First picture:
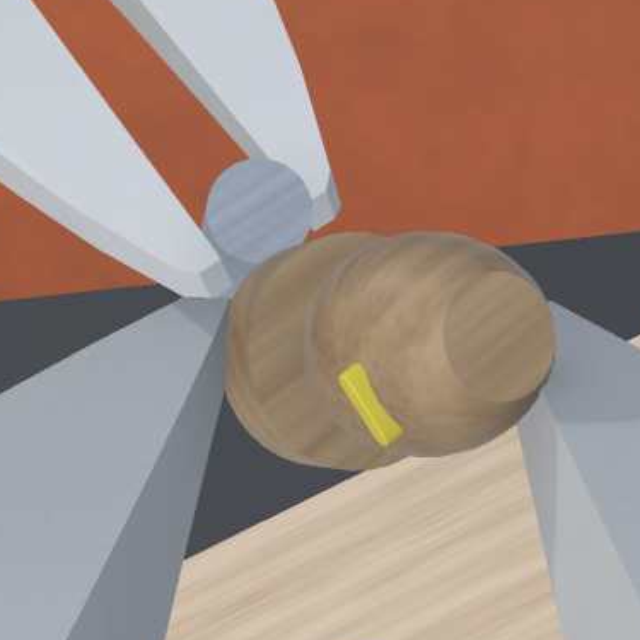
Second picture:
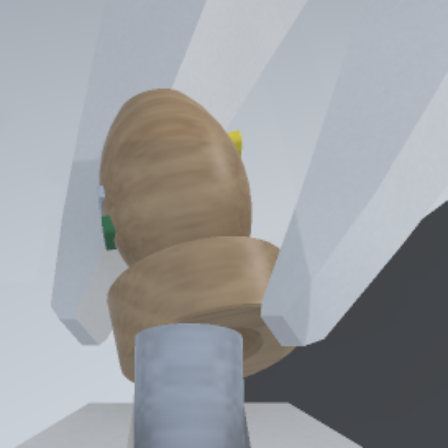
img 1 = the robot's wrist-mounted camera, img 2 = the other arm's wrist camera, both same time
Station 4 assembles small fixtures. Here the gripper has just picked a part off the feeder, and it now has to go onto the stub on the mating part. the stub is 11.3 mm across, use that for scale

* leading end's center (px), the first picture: (323, 352)
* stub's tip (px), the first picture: (259, 210)
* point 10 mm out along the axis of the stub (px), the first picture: (267, 195)
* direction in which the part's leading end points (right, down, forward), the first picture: [-0.40, 0.19, 0.89]
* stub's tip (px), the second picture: (188, 338)
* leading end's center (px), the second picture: (214, 351)
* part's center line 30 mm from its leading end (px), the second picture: (162, 145)
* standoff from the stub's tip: 3.0 mm
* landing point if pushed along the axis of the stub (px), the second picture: (214, 375)
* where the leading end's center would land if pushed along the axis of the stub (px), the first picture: (320, 353)
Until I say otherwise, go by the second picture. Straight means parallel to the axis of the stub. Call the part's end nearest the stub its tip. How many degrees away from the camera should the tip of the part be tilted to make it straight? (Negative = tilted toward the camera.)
8°
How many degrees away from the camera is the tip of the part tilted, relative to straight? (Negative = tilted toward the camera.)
-8°
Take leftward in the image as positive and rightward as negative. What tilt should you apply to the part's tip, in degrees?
12°
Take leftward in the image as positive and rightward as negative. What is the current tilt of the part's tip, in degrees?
-12°
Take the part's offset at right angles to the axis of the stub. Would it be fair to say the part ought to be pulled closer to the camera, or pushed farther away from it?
pulled
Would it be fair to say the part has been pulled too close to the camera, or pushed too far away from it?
pushed
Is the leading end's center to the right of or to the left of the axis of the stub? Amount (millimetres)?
right, 2.8 mm
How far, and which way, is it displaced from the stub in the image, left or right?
2.8 mm right
